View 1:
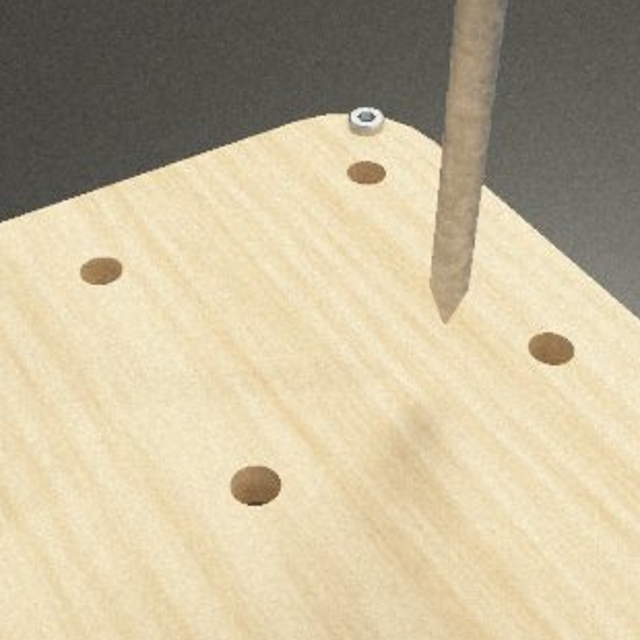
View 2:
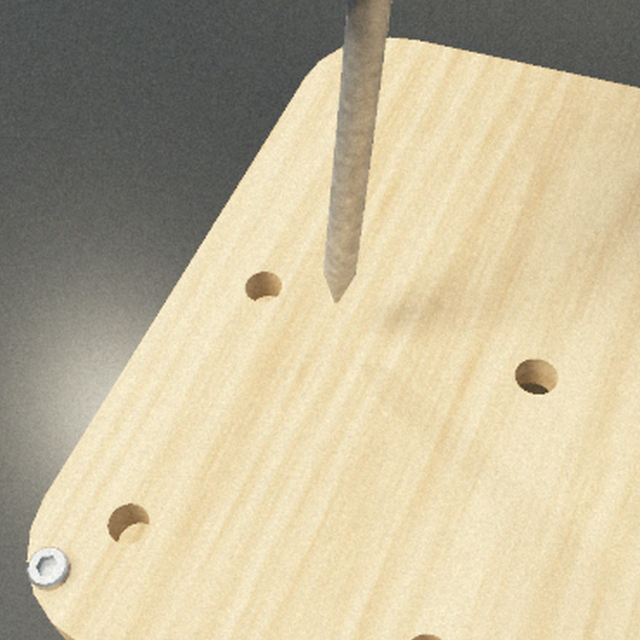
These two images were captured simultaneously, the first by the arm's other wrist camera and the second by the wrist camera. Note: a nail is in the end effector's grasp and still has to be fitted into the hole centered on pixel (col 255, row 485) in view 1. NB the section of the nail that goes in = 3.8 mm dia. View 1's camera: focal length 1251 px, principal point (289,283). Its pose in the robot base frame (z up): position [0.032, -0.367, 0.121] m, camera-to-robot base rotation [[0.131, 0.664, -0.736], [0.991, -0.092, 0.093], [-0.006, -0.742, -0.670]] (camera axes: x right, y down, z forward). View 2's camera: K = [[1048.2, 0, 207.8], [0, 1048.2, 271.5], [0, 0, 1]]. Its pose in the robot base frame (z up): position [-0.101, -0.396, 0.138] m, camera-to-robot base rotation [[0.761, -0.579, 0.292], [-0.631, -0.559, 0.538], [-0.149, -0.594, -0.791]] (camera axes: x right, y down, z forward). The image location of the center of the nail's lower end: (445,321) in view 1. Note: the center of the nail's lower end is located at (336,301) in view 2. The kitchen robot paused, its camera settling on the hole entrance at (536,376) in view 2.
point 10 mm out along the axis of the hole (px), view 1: (252,414)
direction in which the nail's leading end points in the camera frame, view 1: [0.02, 0.64, 0.76]
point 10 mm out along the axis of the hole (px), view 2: (545,329)
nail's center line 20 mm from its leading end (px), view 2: (349,182)
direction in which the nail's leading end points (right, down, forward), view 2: [0.02, 0.64, 0.76]
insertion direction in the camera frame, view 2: [0.15, 0.59, 0.79]
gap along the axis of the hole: 7 mm
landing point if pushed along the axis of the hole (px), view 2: (339,334)
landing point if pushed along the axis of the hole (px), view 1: (439,372)
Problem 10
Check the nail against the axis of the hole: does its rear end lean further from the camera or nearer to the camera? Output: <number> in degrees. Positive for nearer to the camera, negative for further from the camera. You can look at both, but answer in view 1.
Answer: 8
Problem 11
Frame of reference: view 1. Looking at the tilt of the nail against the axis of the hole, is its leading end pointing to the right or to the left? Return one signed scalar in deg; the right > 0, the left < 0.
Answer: 1
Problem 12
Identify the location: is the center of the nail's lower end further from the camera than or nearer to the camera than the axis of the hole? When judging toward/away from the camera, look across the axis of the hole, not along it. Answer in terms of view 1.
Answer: further
